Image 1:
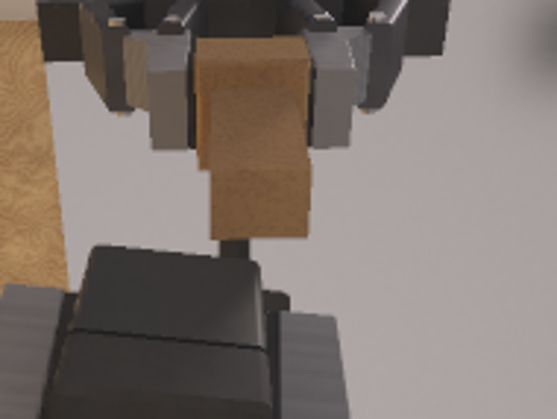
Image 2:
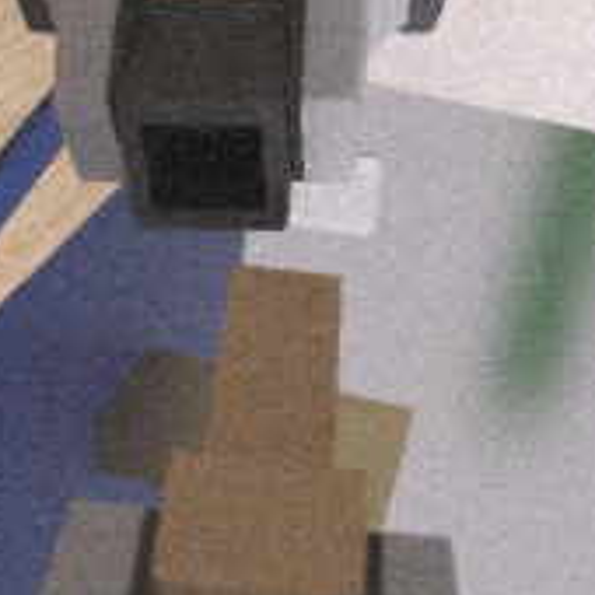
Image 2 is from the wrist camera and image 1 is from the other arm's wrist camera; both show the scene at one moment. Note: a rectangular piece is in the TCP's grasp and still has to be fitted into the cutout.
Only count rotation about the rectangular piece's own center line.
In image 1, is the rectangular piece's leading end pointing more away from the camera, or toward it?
Toward
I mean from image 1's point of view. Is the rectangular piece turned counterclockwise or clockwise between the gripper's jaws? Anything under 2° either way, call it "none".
none
